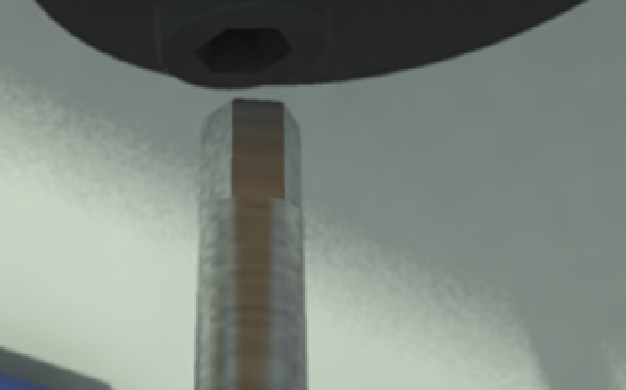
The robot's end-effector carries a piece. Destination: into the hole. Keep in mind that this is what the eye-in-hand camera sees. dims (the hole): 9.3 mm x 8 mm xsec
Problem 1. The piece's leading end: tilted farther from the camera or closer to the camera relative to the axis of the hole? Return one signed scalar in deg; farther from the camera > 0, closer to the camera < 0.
5
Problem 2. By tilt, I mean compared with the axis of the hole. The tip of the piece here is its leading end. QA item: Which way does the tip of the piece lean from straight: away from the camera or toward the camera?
The tip leans 5° away from the camera.
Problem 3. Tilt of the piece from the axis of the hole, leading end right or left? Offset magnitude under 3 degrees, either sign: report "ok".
Right
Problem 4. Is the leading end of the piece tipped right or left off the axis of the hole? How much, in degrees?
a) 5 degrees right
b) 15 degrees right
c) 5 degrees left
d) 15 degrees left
a
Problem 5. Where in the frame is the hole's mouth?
[243, 51]
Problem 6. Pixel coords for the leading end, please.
[250, 118]
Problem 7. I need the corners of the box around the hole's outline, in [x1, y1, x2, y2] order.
[195, 28, 292, 73]
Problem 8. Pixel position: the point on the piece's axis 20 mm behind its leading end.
[250, 330]
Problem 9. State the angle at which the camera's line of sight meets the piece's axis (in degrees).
59 degrees
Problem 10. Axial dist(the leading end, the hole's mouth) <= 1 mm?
No
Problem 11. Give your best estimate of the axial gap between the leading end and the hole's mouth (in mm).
7 mm
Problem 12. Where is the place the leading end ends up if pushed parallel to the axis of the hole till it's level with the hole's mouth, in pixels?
[244, 51]
